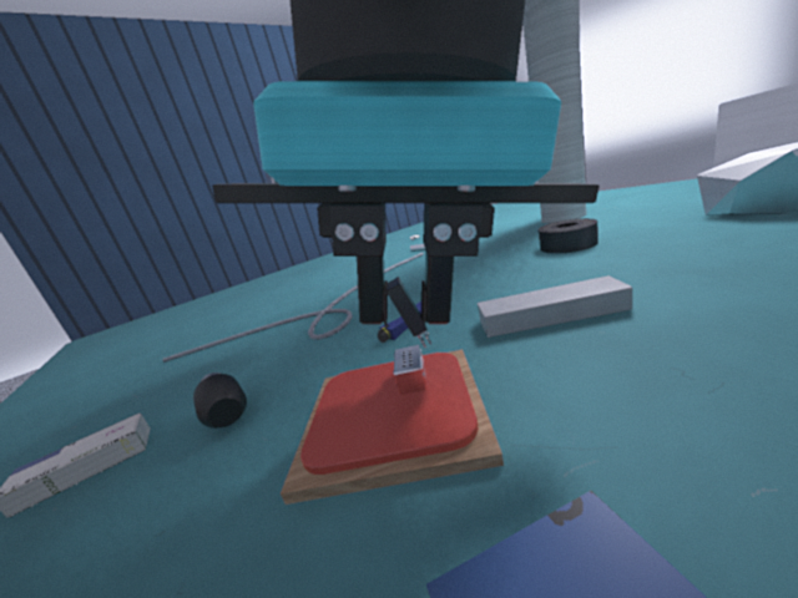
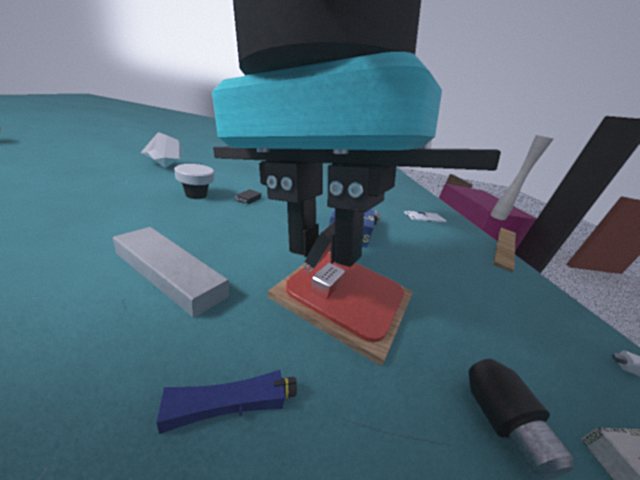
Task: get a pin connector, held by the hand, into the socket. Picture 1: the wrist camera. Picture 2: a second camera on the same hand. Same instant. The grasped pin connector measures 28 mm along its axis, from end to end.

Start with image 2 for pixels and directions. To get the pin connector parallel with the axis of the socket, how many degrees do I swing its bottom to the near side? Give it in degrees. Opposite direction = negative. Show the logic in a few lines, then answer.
Bottom at (310,267)
20 mm back along its center line: (326,240)
If it were straight, that would be at (317,234)
The difference has a component of 2.7 px to the near side
At about 0.96 px/mm, that's 2.7 / 0.96 = 2.8 mm
Its upper end leans asin(2.8 / 20) = 8° that way, so its bottom points to the far side
=> 8
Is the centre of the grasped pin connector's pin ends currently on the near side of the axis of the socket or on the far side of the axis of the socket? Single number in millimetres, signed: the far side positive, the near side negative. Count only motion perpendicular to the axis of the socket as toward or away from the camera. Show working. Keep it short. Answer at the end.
Image 2: bottom at (310,267), socket at (329,273)
Image 1: bottom at (426,340), socket at (407,358)
Let g be the gap along the axis, d the offset away from image 2's camera, and s the offset to the right in image 2
s ≈ -10.6 mm
In image 2 it looks 0.6 mm out along the axis: 0.81 g + 0.58 d + 0.03 s = 0.6
In image 1 it looks 4.9 mm out along the axis: 0.87 g - 0.47 d - 0.14 s = 4.9
Solving: g = 2.7 mm, d = -2.2 mm
=> -2.2
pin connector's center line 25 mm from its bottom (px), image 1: (395,288)
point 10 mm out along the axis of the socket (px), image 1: (401,335)
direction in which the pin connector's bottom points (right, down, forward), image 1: [0.50, 0.83, 0.25]
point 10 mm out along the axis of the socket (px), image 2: (333,258)
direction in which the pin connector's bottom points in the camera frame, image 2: [-0.40, 0.70, 0.59]
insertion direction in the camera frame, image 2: [-0.19, 0.86, 0.48]
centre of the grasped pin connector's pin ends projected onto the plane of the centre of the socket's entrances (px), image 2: (309,271)
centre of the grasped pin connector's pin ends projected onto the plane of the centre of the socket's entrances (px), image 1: (428,346)
